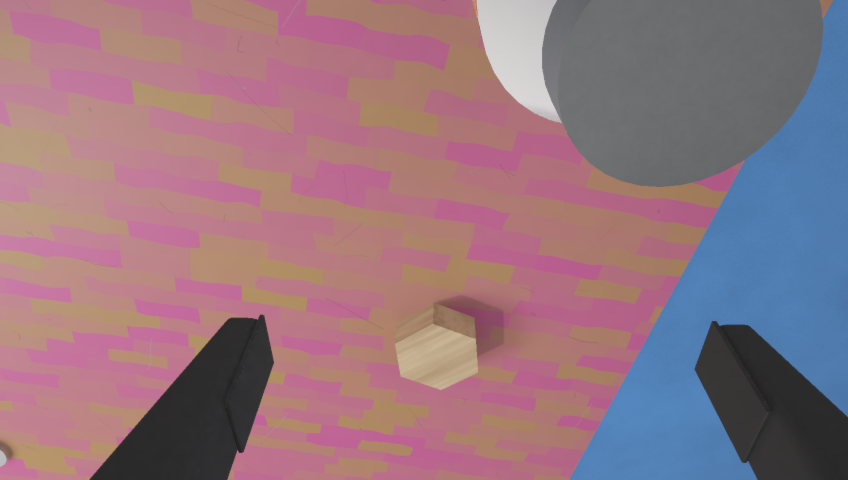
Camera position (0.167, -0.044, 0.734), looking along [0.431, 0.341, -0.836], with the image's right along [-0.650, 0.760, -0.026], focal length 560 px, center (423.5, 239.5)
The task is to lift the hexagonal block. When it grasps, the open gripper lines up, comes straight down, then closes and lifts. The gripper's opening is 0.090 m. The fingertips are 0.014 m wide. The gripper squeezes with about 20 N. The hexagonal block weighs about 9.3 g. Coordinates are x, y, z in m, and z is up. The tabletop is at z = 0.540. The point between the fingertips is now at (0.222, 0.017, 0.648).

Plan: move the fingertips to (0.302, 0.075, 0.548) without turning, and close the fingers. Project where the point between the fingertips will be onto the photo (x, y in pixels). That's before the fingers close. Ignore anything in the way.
(440, 345)

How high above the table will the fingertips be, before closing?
0.008 m

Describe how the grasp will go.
It's held firmly, and lifts cleanly.

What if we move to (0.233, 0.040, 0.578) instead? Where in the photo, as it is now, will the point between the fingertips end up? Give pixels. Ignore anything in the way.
(498, 246)

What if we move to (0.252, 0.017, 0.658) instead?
(390, 450)

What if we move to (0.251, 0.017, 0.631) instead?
(403, 354)

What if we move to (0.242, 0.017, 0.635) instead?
(423, 349)

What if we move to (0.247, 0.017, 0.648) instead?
(409, 401)

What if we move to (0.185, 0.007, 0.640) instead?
(578, 175)

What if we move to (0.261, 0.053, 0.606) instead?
(474, 370)
